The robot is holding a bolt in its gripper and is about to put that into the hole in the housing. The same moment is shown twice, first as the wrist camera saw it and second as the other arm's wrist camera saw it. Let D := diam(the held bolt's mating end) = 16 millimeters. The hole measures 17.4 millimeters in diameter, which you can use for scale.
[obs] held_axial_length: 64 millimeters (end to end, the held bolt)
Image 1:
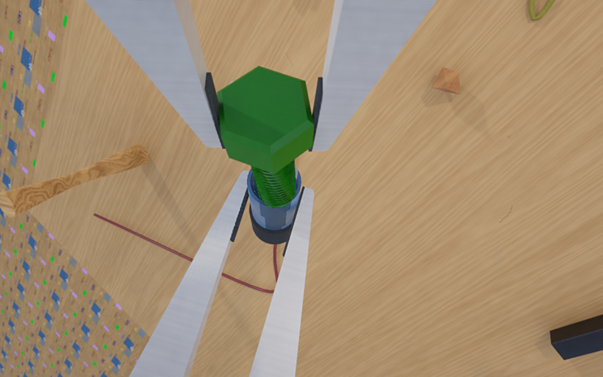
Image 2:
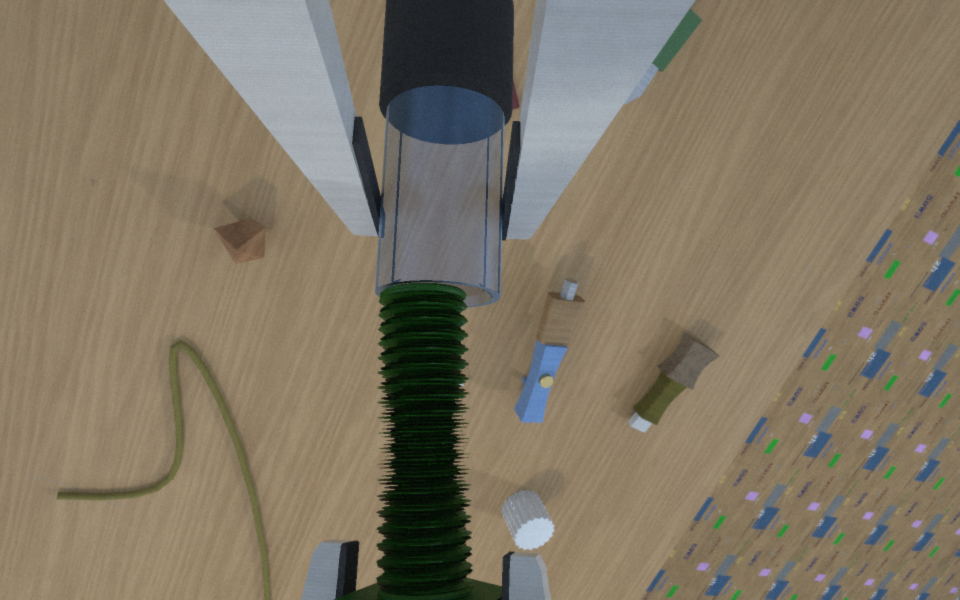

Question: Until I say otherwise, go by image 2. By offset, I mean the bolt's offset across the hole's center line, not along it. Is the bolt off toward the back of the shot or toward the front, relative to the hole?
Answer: Toward the front
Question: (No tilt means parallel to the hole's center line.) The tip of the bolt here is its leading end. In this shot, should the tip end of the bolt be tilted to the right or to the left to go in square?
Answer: It should be tilted to the right.
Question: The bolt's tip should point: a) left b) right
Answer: b
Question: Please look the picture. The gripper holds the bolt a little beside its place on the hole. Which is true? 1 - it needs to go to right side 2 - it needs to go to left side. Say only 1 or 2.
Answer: 1
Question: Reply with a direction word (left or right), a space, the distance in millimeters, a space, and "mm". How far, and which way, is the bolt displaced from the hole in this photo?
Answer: left 2.7 mm
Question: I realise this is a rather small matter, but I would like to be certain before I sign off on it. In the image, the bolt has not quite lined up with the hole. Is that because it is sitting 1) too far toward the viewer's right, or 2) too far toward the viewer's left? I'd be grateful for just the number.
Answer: 2
